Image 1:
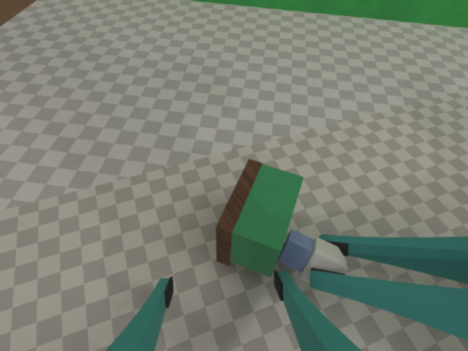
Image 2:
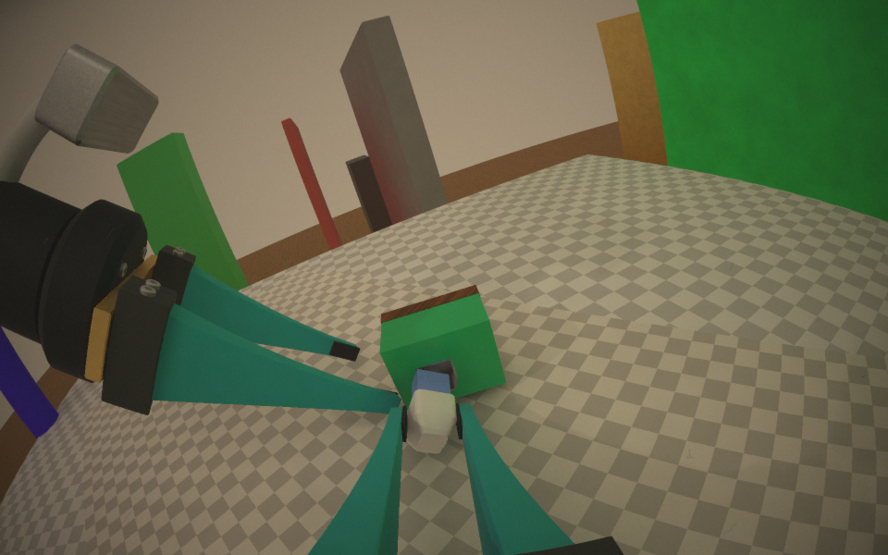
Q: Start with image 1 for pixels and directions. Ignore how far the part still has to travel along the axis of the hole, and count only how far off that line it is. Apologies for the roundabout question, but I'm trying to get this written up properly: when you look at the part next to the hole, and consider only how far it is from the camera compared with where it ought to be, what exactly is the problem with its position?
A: It's too close to the camera
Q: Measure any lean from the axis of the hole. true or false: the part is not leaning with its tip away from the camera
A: true
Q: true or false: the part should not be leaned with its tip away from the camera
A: false
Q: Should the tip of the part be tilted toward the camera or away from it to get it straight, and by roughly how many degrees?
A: Away from the camera, 2°
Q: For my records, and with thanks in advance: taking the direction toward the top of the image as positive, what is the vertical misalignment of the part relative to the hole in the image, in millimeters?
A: -4.0 mm
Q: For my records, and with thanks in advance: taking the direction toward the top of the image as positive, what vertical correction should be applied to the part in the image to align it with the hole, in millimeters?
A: +4.0 mm
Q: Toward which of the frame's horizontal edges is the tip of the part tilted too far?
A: Toward the top edge
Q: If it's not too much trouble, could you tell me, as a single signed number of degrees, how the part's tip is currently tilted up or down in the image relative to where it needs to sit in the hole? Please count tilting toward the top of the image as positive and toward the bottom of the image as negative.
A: +6°
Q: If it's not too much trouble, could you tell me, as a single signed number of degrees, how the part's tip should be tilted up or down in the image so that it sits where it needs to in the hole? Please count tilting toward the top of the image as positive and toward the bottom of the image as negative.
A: -6°
